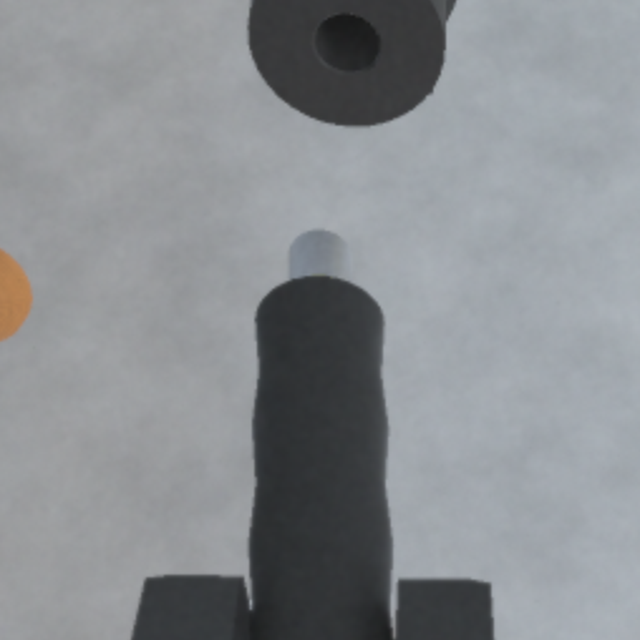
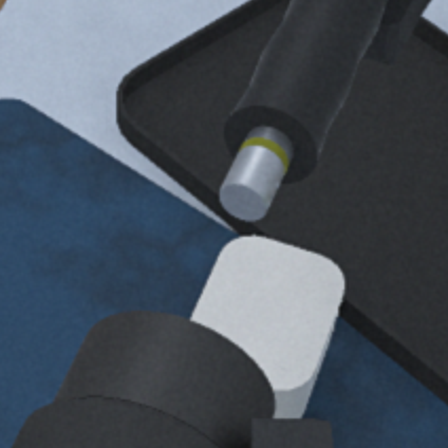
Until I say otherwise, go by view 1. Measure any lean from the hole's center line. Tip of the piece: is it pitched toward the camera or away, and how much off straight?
Away, 4°

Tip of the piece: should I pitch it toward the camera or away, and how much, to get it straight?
Toward, 4°

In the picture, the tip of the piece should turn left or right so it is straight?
right

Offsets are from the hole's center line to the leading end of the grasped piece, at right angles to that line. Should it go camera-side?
Yes.

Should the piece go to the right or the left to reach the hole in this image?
The right

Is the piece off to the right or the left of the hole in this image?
The left
